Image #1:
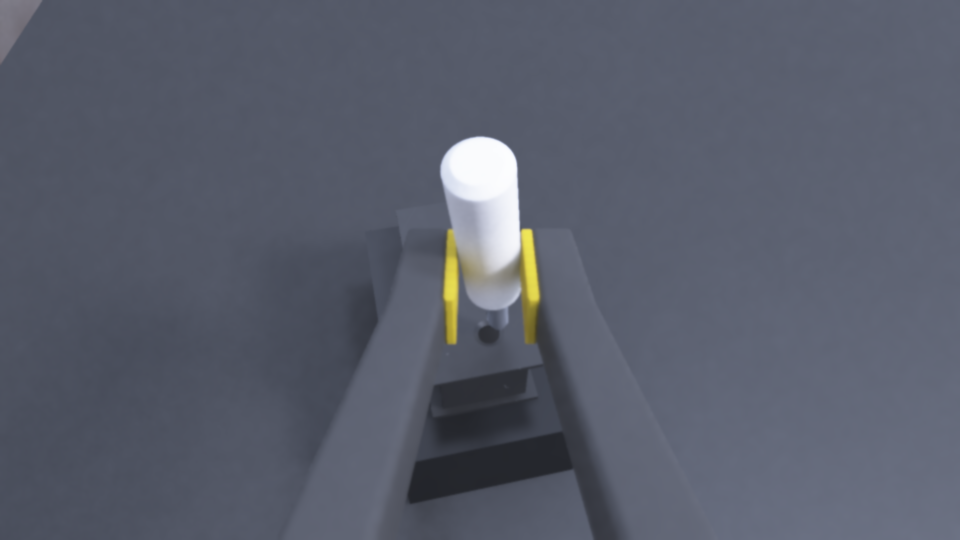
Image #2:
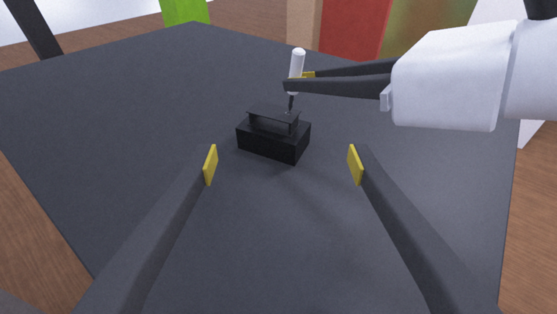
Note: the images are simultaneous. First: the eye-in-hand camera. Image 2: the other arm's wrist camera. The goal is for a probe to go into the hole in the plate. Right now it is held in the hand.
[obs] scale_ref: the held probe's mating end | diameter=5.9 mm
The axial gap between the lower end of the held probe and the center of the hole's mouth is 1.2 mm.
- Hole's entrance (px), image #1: [488, 333]
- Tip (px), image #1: [499, 330]
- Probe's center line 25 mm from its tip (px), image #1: [495, 295]
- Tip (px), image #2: [289, 111]
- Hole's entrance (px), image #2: [288, 113]
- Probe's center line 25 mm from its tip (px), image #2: [292, 96]
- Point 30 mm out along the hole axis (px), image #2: [288, 92]
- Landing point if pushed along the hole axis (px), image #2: [289, 112]
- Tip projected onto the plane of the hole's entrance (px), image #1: [499, 332]
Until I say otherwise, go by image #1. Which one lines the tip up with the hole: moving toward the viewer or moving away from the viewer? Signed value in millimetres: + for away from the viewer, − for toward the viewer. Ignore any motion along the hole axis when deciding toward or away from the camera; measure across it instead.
-0.4
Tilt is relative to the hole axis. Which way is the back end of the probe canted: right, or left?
It's canted left.
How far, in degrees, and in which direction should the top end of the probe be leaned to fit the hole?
4° to the right
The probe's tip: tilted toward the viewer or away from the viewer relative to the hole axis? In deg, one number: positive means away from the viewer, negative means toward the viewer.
10
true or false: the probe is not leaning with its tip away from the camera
false
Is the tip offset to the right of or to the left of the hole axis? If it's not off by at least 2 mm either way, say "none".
Right
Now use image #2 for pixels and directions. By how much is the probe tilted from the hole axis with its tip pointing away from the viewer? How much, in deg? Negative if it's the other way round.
9
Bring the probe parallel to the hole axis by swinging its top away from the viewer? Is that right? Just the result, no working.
Yes
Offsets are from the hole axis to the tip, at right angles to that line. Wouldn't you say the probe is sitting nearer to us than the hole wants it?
No
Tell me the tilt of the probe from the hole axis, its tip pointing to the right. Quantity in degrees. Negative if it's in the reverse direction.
-6
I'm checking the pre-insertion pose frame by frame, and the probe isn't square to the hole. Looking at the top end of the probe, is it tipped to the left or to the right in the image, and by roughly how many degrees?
To the right, about 6°
